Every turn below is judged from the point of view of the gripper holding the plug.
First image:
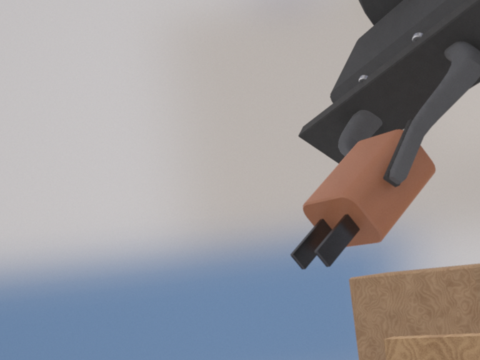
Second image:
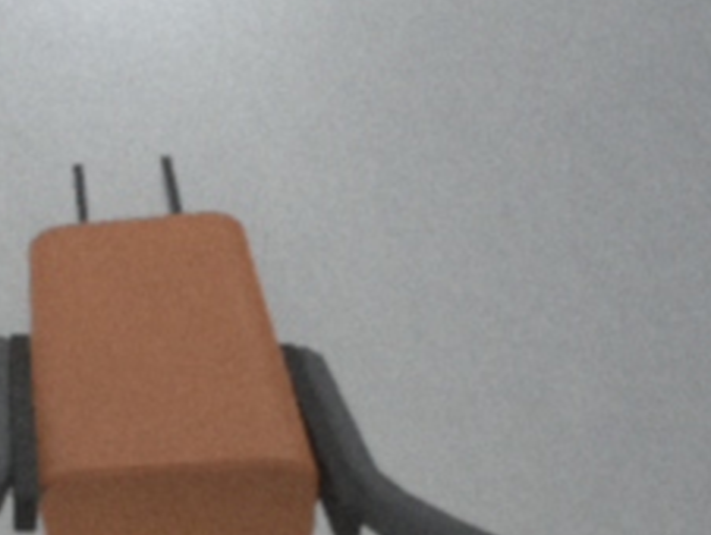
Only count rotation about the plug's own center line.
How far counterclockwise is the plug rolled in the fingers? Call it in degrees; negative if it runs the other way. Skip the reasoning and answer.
10.4
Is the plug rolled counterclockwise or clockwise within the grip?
counterclockwise
